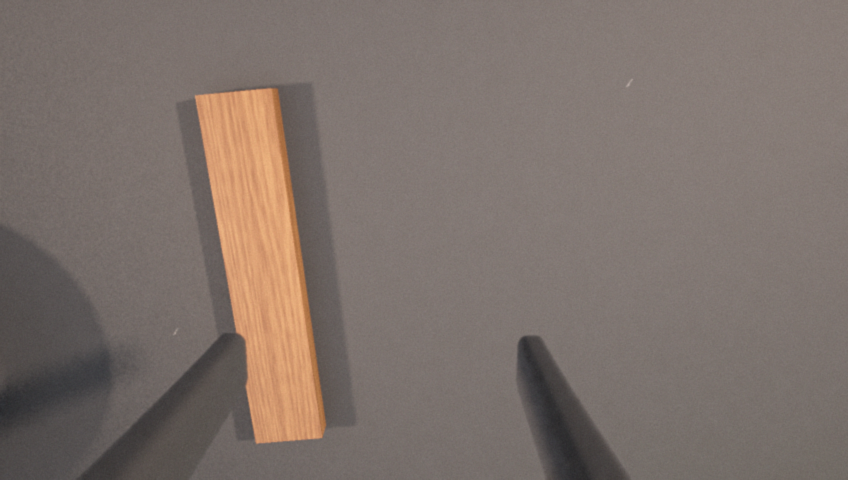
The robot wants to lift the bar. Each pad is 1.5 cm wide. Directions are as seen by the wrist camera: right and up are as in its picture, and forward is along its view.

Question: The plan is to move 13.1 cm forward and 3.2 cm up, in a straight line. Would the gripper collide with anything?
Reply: No

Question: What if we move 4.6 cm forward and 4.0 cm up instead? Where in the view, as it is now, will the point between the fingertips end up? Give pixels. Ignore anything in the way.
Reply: (391, 210)

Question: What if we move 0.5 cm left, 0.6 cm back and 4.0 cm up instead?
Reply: (360, 200)

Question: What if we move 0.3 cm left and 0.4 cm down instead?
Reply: (371, 377)

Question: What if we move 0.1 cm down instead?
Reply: (382, 365)

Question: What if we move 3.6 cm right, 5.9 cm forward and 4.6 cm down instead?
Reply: (497, 459)

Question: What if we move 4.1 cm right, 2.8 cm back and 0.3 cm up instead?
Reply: (570, 372)

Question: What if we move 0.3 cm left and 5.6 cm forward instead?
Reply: (385, 328)

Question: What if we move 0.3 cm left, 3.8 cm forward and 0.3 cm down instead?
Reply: (380, 346)
